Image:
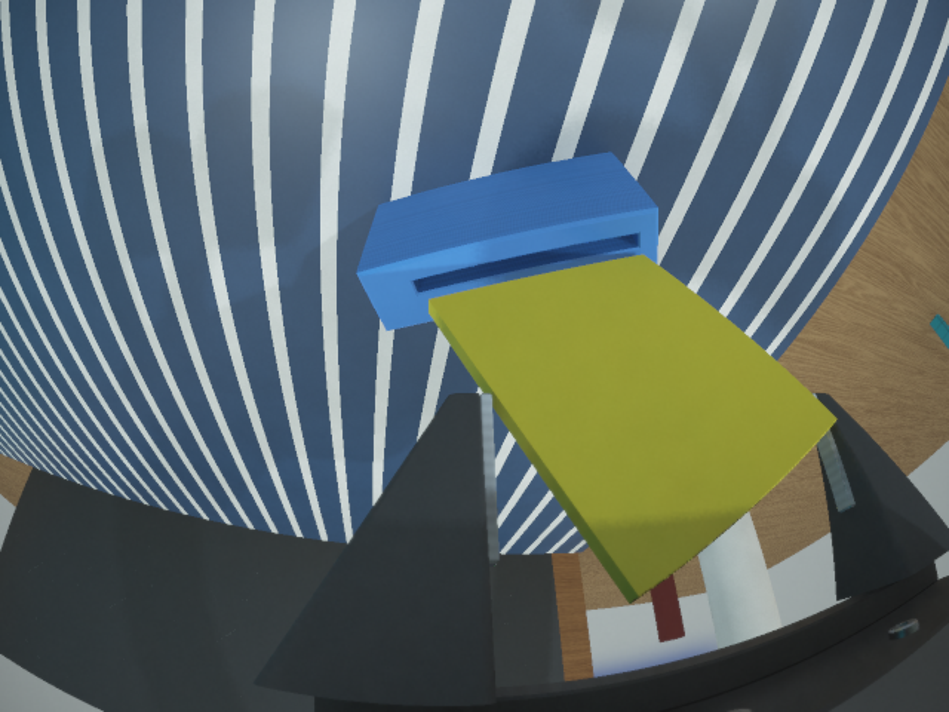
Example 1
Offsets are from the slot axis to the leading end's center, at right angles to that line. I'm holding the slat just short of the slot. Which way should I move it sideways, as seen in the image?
Left.
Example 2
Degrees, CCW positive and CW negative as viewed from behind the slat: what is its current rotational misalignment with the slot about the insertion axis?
-19°
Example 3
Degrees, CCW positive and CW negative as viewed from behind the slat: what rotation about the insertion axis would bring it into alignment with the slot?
19°
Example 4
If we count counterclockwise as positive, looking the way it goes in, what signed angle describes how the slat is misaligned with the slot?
-19°
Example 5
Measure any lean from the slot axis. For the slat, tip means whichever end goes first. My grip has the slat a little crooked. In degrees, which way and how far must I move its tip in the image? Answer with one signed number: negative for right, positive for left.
-24°
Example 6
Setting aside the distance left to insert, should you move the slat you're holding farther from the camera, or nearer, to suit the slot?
Farther
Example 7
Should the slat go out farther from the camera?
Yes
